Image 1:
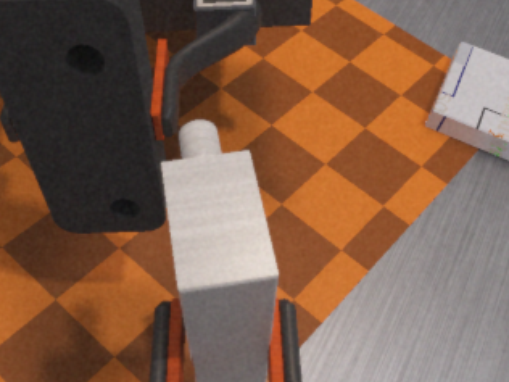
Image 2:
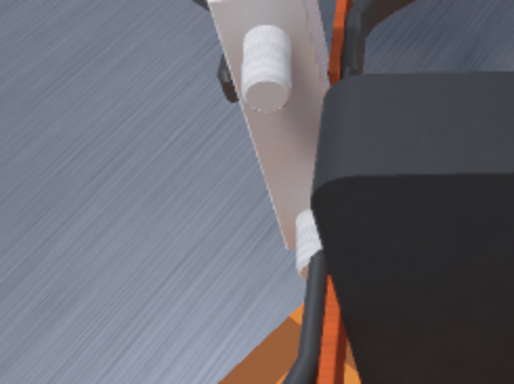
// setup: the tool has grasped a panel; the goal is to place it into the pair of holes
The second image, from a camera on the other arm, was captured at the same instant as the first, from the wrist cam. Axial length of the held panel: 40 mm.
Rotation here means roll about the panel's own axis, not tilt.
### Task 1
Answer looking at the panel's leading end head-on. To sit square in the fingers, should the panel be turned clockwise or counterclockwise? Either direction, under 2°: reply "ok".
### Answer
ok

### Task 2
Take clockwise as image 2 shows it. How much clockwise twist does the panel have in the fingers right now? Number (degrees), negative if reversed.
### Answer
0
